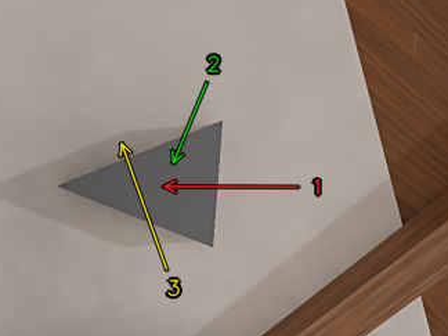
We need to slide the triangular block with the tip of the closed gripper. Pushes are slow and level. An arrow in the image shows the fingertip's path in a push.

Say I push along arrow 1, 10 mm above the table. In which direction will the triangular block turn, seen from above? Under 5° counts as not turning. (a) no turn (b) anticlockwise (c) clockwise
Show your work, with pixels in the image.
The push goes from (298, 187) to (164, 186).
In the image, it goes mostly left.
The center of mass is at (161, 185).
The push's line passes through the center of mass.
Pushing left, through the center of mass, slides it with almost no turn.
Answer: a
